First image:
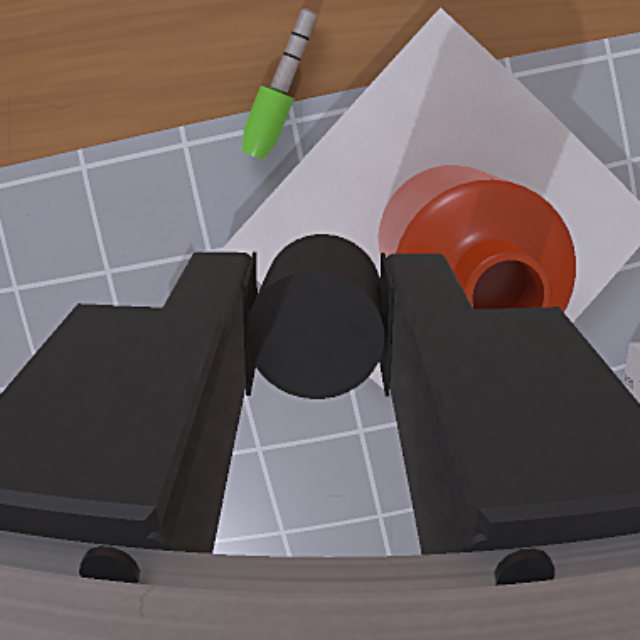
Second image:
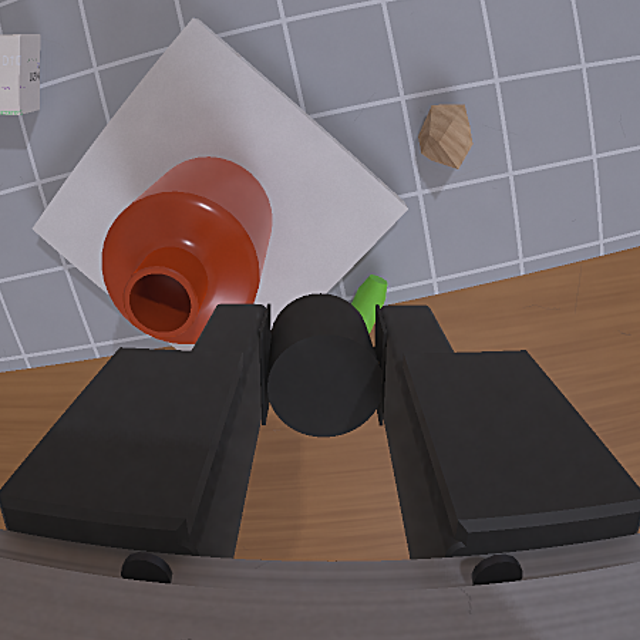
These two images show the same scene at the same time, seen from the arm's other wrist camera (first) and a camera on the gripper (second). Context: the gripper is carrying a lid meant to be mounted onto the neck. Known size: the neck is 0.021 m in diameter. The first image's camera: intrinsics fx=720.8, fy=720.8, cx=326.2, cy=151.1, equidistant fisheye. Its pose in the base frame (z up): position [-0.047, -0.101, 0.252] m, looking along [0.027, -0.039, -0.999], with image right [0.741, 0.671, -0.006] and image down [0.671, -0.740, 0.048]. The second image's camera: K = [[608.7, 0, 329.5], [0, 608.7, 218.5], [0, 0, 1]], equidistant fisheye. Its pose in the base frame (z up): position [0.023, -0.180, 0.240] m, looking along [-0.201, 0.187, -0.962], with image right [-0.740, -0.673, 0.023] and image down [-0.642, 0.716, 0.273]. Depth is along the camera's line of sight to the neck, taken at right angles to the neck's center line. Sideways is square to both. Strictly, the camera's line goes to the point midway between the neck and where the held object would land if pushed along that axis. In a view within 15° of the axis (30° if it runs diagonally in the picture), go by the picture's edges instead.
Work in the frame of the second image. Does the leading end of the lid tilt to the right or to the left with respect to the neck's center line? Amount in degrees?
left, 1 degree
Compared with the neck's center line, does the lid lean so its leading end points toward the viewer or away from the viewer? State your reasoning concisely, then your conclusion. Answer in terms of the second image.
If it were straight, the lid would be seen about 27° from end-on
It's seen about 23° from end-on
Its back end leans 27 - 23 = 4° toward the viewer, so its leading end points away from the viewer
So: away
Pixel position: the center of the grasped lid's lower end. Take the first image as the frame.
(323, 289)
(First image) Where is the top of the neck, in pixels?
(508, 296)
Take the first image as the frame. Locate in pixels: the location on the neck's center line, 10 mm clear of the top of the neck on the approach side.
(519, 307)
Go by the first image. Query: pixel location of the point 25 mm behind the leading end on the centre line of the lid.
(315, 333)
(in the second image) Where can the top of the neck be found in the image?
(159, 303)
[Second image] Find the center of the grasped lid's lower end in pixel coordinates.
(319, 339)
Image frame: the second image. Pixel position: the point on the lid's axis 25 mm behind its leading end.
(325, 384)
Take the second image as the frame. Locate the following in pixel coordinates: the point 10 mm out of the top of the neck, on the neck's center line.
(150, 319)
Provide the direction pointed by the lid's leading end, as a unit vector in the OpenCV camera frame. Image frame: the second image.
[-0.07, -0.19, 0.98]
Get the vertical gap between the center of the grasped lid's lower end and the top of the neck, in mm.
10.3 mm
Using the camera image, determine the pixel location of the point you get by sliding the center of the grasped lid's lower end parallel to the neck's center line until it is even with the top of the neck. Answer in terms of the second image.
(318, 321)
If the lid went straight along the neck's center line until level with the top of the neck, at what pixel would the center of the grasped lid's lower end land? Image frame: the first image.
(323, 278)
